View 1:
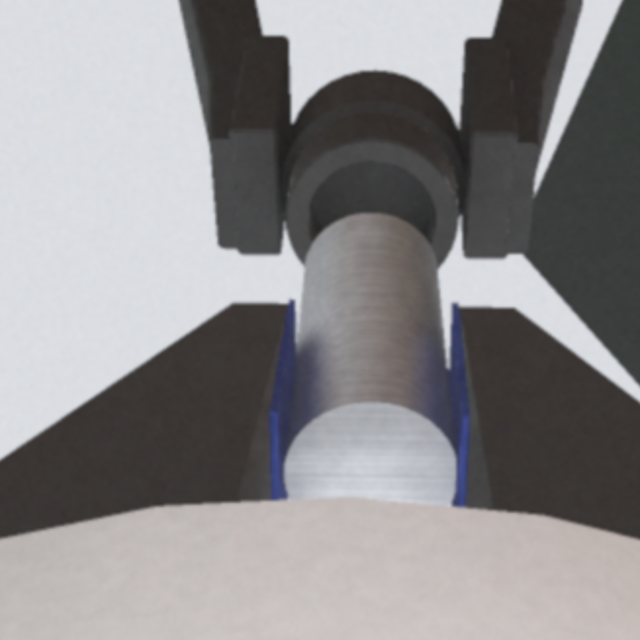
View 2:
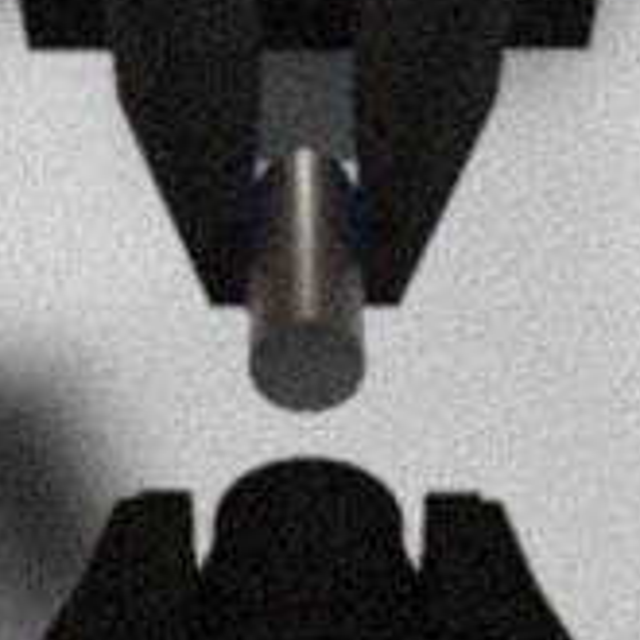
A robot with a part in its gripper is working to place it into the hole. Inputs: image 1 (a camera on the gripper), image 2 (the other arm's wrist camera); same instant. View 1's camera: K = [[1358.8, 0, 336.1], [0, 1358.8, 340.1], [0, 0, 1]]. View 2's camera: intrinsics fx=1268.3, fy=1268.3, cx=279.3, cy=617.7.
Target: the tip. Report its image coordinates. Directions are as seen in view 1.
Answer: x=370, y=274
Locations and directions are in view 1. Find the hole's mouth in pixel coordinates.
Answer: x=371, y=221
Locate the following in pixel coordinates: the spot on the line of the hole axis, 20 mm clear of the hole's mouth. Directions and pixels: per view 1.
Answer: x=369, y=282
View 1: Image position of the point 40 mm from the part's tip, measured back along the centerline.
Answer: x=371, y=445
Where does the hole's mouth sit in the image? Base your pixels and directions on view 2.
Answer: x=308, y=525
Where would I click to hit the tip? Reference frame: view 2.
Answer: x=307, y=367
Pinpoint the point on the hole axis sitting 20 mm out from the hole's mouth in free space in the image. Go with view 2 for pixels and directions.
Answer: x=309, y=428
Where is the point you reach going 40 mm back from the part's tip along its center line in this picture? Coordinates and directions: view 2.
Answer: x=304, y=215
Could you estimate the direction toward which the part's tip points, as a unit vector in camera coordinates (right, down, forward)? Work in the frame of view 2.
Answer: [0.00, 0.76, -0.65]
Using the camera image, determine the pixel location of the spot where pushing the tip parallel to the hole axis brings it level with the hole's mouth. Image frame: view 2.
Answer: x=306, y=499
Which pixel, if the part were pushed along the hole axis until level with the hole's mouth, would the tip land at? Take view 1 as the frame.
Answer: x=374, y=190
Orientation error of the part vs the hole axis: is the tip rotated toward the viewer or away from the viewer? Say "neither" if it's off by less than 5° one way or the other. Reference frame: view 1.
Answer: neither
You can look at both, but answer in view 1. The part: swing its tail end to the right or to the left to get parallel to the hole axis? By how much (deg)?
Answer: Left, 1°
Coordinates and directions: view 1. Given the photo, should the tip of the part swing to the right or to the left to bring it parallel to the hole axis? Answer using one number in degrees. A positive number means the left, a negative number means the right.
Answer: -1
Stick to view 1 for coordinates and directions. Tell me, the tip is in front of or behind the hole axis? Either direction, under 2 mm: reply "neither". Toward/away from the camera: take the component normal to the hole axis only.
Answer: In front
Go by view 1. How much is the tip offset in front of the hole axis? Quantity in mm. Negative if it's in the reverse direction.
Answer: +5
